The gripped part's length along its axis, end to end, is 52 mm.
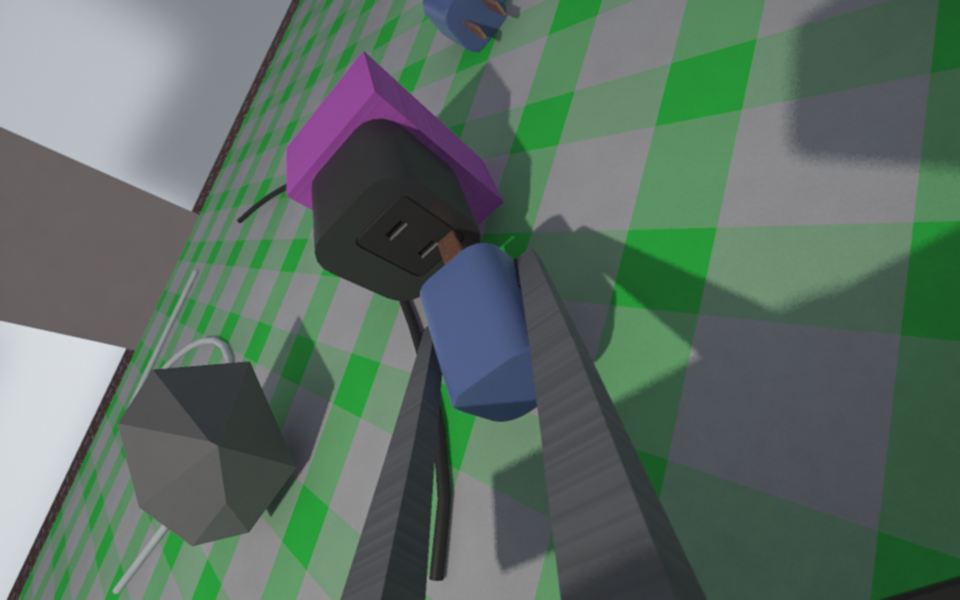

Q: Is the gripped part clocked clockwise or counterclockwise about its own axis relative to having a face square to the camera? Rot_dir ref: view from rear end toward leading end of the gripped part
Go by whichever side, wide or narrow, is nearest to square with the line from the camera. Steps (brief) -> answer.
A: Across its leading end, its midline runs from [452, 253] to [466, 240]
Square to the camera, that would run from [450, 250] to [468, 243]
So it's rolled about 24° counterclockwise
Answer: counterclockwise
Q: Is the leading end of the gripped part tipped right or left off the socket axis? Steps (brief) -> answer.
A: Leading end at [459, 247]
50 mm back along its center line: [515, 382]
If it were straight, that would be at [510, 387]
The difference has a component of 6.2 px right
At about 4.2 px/mm, that's 6.2 / 4.2 = 1.5 mm
Its rear end leans asin(1.5 / 50) = 2° that way, so its leading end points left
Answer: left
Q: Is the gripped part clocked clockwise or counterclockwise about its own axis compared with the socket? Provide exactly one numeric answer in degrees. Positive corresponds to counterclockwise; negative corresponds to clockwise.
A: -2
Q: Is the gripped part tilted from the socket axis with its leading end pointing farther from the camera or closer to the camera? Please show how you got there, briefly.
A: If it were straight, the gripped part would be seen about 45° from end-on
It's seen about 43° from end-on
Its rear end leans 45 - 43 = 2° closer to the camera, so its leading end points farther from the camera
Answer: farther
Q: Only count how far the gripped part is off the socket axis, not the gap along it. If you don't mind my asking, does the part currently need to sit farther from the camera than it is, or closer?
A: closer
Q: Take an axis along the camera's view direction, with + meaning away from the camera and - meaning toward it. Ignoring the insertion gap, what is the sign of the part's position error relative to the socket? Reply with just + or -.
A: +
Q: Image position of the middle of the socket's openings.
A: [411, 240]
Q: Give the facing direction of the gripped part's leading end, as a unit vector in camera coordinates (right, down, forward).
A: [-0.30, -0.72, 0.63]
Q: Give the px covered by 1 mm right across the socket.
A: 3.4
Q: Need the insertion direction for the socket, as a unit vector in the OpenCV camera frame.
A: [-0.27, -0.74, 0.61]
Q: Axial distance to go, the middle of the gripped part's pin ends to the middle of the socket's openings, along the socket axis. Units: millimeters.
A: 1.5 mm
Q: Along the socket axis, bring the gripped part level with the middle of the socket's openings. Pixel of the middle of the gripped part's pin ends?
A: [458, 243]
